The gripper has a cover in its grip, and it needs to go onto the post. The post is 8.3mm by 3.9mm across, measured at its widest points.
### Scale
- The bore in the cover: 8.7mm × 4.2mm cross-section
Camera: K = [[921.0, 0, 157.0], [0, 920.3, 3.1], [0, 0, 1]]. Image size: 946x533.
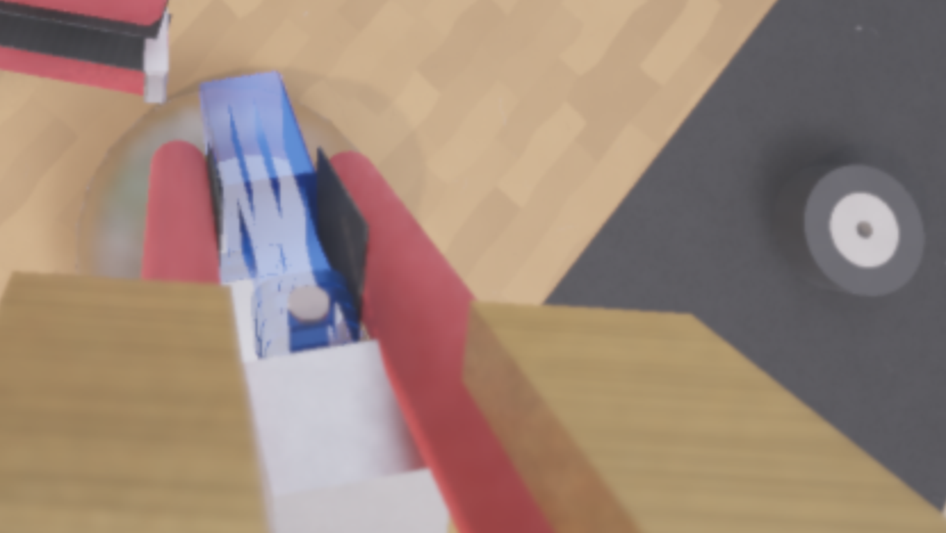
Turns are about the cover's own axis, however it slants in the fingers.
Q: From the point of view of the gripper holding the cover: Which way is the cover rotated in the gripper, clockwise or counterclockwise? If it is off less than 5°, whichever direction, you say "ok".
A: counterclockwise

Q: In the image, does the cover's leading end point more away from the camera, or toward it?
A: away

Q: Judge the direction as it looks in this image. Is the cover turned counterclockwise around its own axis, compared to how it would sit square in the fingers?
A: yes
